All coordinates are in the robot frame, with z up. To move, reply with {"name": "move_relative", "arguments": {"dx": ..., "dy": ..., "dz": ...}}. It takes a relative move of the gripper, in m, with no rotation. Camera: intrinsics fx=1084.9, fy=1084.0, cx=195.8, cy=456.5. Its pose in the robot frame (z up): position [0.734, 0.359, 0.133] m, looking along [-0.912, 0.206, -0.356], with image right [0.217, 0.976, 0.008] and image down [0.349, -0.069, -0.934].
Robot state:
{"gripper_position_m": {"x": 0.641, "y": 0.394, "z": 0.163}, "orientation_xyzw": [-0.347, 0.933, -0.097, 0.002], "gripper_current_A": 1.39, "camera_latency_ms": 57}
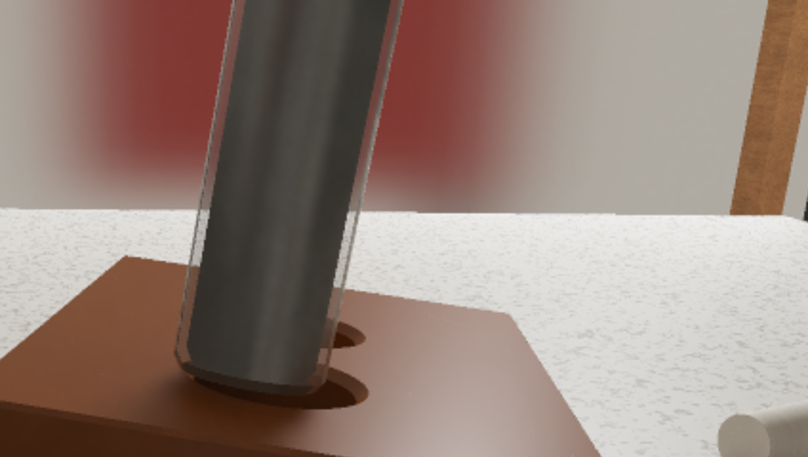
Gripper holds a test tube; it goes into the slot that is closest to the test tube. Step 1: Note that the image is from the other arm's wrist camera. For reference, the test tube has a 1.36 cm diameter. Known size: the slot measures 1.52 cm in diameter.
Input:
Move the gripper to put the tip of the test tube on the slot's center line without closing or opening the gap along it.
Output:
{"name": "move_relative", "arguments": {"dx": -0.003, "dy": 0.004, "dz": 0.000}}
